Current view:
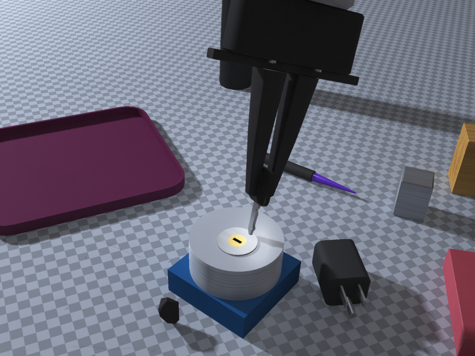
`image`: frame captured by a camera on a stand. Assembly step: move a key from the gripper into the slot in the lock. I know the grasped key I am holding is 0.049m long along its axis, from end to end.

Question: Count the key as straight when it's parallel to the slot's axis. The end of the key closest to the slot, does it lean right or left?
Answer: It leans left.

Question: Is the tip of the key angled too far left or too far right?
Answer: Too far left

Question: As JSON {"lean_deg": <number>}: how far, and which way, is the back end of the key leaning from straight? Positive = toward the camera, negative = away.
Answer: {"lean_deg": -22}

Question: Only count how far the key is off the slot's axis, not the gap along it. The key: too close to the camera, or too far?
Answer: Too far

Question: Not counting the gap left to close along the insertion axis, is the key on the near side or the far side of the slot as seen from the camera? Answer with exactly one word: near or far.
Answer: far

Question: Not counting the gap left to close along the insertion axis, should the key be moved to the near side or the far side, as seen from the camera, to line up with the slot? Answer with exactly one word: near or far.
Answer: near

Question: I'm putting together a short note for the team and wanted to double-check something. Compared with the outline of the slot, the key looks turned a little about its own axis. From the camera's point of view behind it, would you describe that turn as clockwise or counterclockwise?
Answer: Clockwise

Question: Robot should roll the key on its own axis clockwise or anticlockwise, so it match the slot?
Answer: anticlockwise

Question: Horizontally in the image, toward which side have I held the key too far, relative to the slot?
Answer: The right.

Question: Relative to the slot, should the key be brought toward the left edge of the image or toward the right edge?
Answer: It should be brought toward the left edge.

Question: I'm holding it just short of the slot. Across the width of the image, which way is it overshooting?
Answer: To the right.
